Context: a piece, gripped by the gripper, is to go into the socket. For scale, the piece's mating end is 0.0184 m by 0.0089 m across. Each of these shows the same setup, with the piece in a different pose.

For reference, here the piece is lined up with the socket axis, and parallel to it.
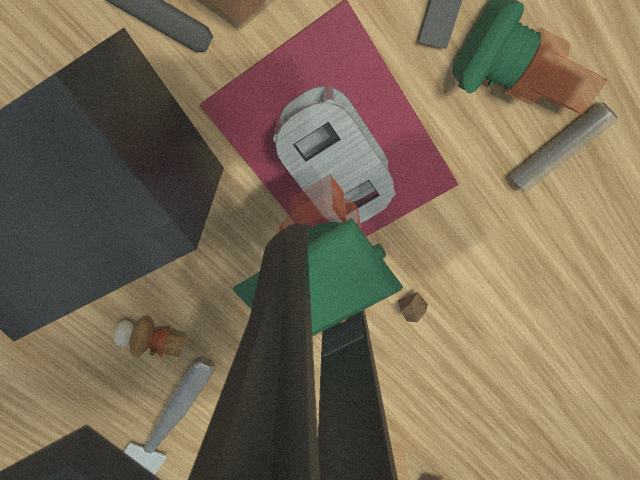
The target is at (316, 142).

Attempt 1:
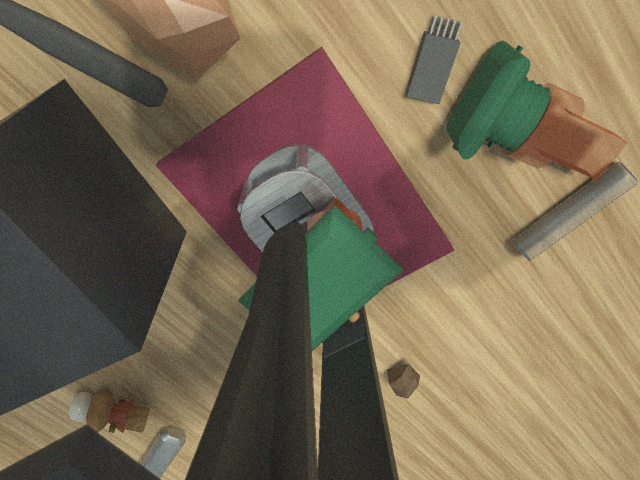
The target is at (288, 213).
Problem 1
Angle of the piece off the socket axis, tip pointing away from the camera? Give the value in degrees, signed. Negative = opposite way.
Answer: 11

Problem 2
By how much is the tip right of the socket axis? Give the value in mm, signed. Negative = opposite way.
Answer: 16.0
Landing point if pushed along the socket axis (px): (327, 214)
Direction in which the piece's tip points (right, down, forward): [0.07, -0.34, 0.94]

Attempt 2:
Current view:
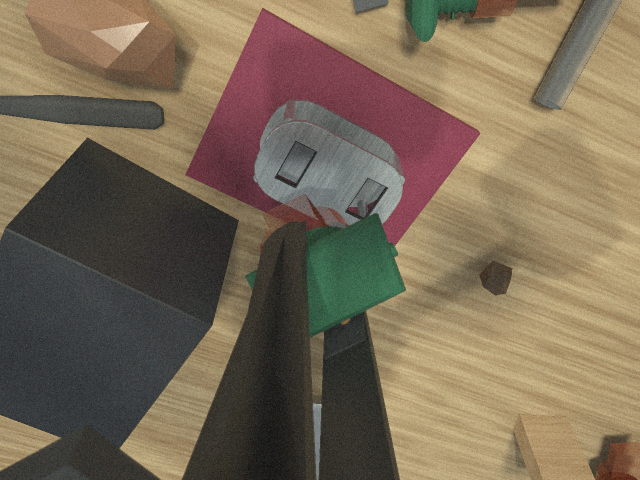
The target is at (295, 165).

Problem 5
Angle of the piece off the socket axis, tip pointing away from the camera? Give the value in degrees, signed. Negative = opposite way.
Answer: 12

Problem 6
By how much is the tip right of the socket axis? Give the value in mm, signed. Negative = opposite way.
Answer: -1.1
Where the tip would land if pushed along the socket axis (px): (291, 177)
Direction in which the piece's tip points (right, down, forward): [-0.25, -0.38, 0.89]
